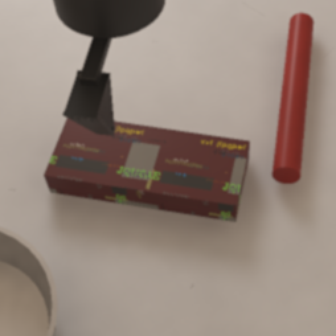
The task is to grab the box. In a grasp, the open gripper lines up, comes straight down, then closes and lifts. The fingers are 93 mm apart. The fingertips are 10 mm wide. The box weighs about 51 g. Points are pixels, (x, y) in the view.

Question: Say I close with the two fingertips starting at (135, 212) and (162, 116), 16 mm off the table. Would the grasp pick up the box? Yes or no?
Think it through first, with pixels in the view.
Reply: Way in: clear.
The fingers overlap it by 7 mm from their tips.
Width at the pads: 60 mm
Once gripped, the pads press on it head-on.
Weight: about 51 g
Center of mass: (150, 166), 1 mm horizontally from the middle of where it's gripped
The pads can hold that.
Answer: Yes
